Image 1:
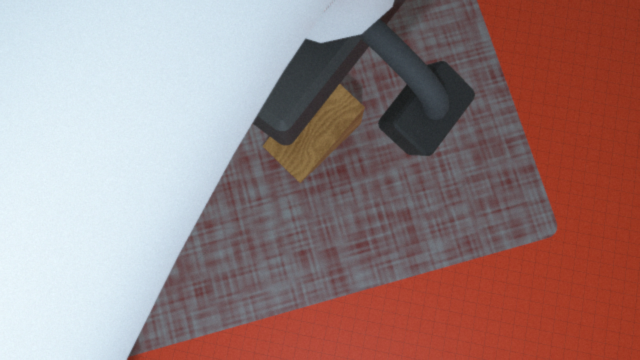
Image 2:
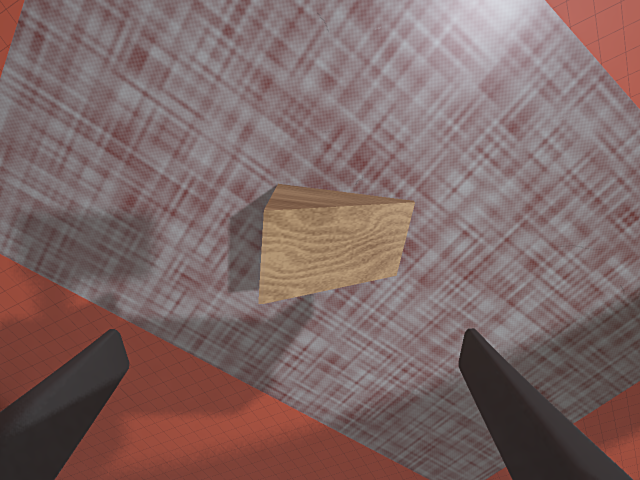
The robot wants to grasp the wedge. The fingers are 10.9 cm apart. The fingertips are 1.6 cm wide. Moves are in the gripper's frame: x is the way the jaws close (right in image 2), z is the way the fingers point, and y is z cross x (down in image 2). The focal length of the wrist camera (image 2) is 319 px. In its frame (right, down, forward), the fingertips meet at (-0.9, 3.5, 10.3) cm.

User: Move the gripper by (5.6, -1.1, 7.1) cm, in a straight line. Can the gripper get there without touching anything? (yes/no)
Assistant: no

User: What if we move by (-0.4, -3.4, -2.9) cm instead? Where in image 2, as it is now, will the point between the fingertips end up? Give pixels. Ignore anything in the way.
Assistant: (254, 313)

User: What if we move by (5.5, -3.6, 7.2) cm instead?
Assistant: (416, 184)

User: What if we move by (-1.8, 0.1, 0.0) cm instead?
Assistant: (238, 351)

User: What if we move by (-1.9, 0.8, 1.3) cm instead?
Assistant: (245, 338)

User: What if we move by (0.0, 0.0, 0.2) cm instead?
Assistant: (293, 342)

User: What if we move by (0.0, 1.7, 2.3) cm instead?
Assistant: (299, 340)

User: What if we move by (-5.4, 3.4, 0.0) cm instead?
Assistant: (149, 419)

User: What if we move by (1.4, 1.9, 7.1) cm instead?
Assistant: (330, 283)
